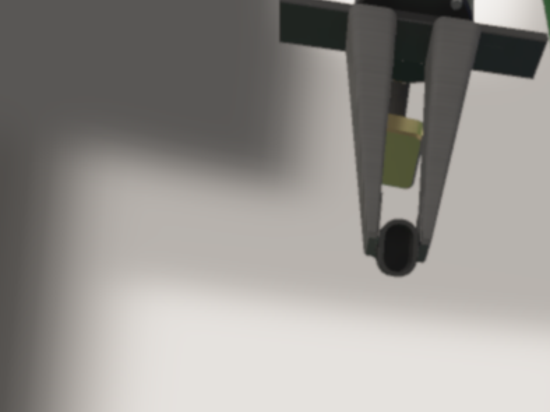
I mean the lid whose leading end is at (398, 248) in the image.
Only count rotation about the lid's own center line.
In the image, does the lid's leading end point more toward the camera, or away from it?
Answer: toward

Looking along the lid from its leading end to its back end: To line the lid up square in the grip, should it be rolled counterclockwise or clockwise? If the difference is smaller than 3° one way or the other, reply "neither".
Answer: clockwise
